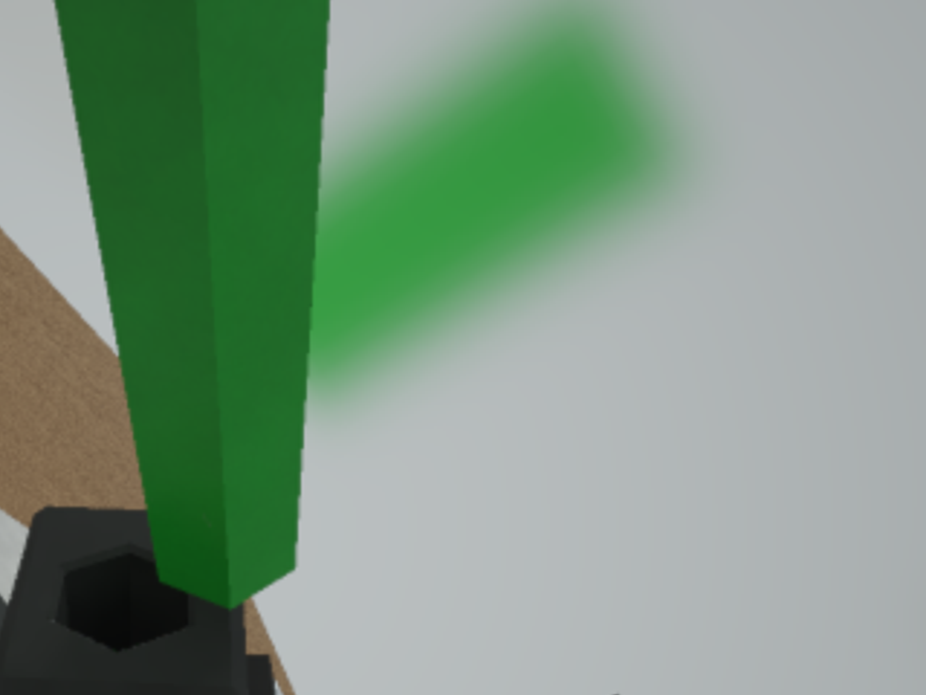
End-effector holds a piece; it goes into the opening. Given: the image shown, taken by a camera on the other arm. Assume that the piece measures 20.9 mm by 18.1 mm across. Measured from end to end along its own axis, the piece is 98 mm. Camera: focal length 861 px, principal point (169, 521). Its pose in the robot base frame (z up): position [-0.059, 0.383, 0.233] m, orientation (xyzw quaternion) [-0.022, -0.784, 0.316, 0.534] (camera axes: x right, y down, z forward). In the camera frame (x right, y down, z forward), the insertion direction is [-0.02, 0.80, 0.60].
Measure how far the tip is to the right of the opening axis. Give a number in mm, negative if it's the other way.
13.7

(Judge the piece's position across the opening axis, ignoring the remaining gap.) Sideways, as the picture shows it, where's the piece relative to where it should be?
Too far right

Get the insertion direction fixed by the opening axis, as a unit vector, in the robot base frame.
[-0.74, 0.35, -0.57]

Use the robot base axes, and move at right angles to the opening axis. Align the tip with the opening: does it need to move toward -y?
Yes

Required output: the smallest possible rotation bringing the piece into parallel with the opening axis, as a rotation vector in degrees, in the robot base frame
[5, -12, -14]

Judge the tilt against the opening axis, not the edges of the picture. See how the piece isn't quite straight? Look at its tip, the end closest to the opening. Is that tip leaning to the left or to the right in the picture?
Right

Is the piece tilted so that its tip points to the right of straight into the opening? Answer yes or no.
yes

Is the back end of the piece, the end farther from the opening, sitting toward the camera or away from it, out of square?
Toward the camera

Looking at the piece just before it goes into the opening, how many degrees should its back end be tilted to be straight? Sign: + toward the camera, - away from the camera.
-18°

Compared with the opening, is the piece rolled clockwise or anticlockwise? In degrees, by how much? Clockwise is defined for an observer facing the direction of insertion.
Anticlockwise, 4°

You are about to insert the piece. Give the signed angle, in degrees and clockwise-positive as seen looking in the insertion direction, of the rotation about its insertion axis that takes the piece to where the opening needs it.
+4°

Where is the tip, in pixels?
(224, 542)

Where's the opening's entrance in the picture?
(124, 593)

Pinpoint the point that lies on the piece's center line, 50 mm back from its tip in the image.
(204, 227)

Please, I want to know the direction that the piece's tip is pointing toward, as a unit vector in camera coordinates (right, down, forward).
[0.09, 0.58, 0.81]

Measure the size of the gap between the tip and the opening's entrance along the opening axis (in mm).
9.6 mm

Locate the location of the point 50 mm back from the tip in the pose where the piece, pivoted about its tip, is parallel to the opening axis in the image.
(253, 153)

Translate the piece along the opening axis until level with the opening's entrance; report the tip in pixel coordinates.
(220, 596)

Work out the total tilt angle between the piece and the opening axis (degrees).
19°
